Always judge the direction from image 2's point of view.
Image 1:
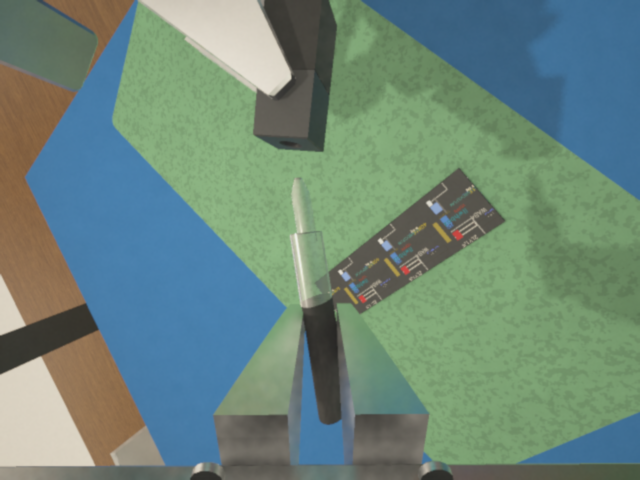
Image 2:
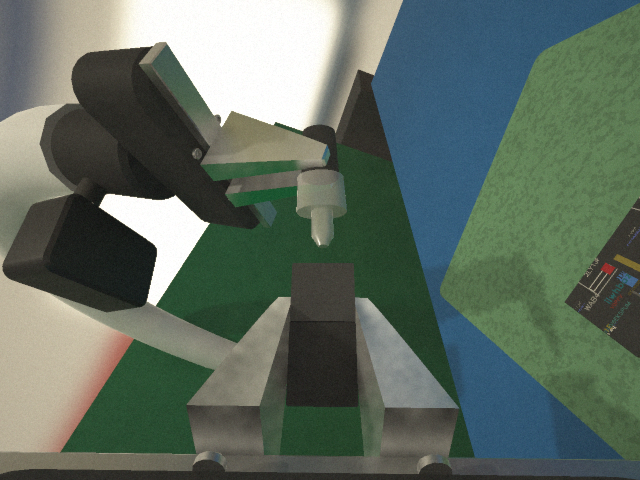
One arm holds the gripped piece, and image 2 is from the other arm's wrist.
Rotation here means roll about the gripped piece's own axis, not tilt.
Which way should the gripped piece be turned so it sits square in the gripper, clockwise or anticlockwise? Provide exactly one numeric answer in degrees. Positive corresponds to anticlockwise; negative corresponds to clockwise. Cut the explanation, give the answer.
14

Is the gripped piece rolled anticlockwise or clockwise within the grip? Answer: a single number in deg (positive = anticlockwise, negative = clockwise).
-14
